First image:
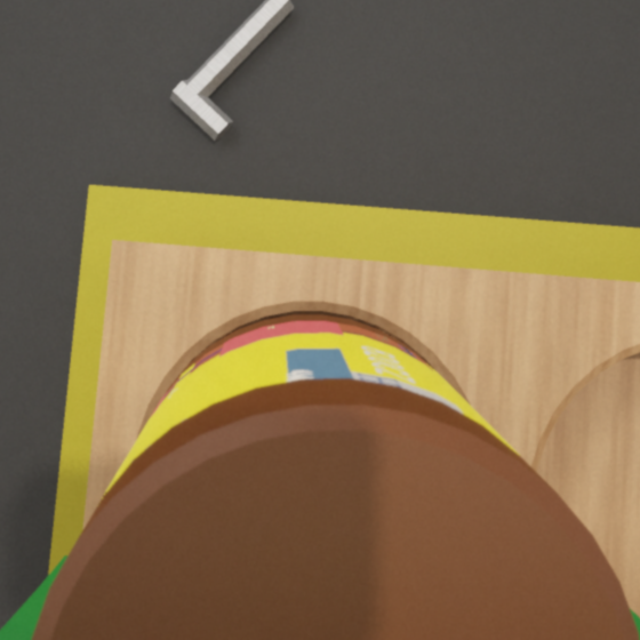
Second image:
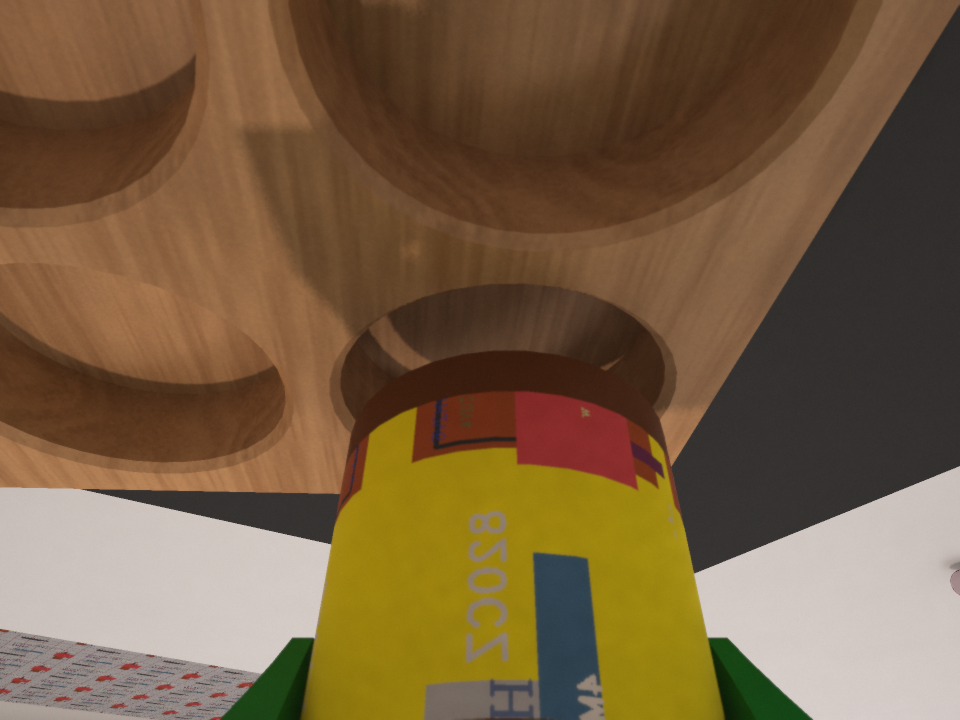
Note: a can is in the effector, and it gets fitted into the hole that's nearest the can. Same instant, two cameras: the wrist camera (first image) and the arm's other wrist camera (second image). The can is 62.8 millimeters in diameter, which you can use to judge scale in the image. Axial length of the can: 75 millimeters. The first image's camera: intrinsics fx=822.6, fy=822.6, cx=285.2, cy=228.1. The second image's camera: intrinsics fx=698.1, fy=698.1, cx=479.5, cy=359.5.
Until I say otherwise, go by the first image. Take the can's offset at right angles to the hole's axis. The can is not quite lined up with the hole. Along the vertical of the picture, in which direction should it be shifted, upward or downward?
Downward

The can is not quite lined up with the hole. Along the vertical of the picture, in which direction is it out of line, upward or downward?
Upward

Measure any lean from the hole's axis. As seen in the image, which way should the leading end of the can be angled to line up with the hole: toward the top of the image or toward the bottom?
bottom

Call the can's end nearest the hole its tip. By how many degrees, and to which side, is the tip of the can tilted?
2° to the left
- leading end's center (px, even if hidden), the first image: (307, 478)
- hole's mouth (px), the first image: (309, 480)
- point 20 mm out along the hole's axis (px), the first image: (310, 503)
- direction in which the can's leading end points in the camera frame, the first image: [-0.01, -0.02, 1.00]
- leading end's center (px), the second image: (506, 450)
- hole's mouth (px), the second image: (502, 401)
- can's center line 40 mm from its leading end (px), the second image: (509, 648)
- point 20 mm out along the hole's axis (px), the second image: (506, 487)
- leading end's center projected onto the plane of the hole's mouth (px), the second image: (504, 407)
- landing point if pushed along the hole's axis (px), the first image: (307, 467)
